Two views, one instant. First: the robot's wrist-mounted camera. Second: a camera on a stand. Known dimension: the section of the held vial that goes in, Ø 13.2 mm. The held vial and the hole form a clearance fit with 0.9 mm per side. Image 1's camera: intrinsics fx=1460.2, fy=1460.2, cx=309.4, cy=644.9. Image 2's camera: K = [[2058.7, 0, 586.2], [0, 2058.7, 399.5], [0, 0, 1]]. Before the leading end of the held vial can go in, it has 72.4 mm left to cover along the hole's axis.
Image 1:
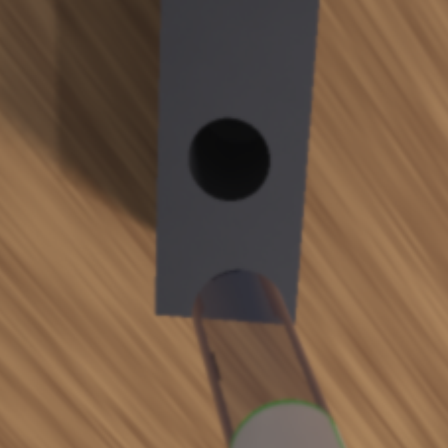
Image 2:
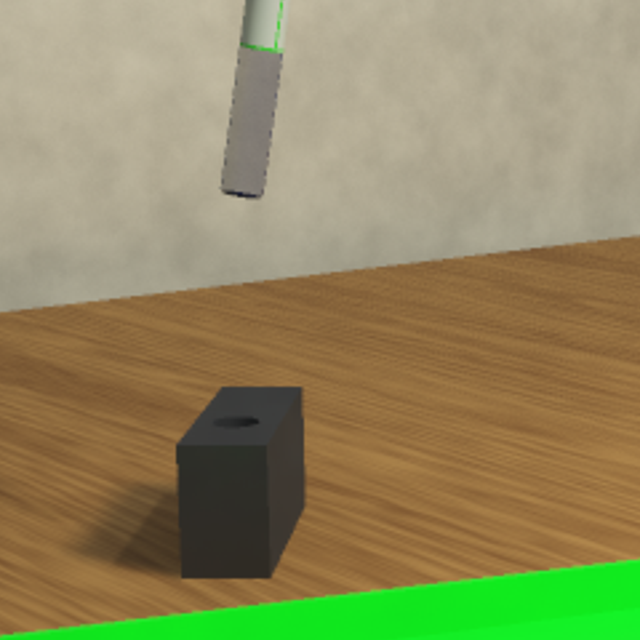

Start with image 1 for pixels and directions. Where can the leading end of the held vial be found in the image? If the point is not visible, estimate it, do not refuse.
(237, 312)

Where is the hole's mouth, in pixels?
(229, 160)

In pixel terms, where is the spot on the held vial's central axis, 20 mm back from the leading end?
(256, 367)

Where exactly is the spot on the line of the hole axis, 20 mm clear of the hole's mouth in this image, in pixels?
(224, 192)

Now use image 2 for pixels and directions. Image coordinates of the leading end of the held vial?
(241, 194)

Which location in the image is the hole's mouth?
(235, 422)

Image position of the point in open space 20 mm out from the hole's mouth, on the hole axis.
(233, 360)

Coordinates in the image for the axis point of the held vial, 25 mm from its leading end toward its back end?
(252, 114)

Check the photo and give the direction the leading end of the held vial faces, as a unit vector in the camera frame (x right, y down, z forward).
[-0.17, 0.96, 0.20]

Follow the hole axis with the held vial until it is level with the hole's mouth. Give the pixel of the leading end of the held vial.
(249, 423)

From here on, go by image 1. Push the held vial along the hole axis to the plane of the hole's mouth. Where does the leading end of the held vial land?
(253, 168)

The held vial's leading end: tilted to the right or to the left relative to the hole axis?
Left

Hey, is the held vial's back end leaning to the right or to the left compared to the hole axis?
Right

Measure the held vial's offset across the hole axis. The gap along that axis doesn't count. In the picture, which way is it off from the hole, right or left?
right

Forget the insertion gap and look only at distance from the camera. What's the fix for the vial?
Move it toward the camera.

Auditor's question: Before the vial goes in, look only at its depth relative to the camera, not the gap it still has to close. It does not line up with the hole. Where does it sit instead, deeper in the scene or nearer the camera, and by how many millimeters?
Deeper in the scene, 0.8 mm

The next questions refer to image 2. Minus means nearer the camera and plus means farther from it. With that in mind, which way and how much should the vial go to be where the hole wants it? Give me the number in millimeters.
+1.9 mm

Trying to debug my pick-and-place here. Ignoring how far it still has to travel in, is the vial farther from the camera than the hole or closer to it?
Closer
